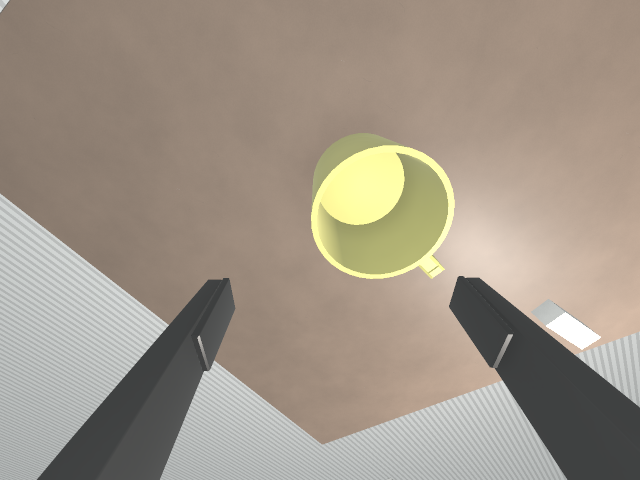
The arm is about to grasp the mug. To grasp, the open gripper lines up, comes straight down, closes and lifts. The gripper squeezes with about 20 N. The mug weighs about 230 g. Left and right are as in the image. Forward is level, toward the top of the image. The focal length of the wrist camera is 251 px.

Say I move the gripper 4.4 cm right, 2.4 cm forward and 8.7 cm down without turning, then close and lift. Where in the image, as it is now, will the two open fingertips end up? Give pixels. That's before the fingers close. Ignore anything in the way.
(334, 177) and (464, 177)

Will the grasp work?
No

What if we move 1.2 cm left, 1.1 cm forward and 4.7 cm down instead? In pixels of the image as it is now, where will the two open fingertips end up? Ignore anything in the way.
(233, 219) and (393, 219)

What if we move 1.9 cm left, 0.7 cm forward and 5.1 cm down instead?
(224, 224) and (378, 223)

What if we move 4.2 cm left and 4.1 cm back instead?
(155, 364) and (341, 362)
